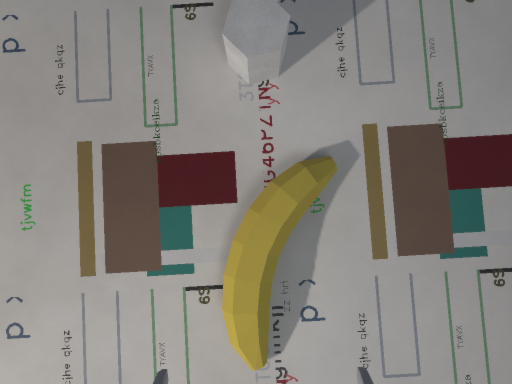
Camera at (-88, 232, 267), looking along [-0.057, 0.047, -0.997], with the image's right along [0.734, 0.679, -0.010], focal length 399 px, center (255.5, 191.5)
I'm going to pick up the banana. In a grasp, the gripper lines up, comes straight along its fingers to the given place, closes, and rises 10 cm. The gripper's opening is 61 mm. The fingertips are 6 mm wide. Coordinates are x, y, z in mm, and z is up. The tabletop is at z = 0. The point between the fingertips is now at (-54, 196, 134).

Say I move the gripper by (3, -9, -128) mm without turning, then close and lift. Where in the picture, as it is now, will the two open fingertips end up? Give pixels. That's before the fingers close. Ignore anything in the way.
(207, 311) and (302, 310)

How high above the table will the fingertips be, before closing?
6 mm

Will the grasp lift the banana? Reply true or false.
true

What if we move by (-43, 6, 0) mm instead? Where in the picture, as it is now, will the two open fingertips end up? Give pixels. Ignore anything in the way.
(85, 268) and (270, 266)

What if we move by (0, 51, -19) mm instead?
(272, 253) and (434, 251)
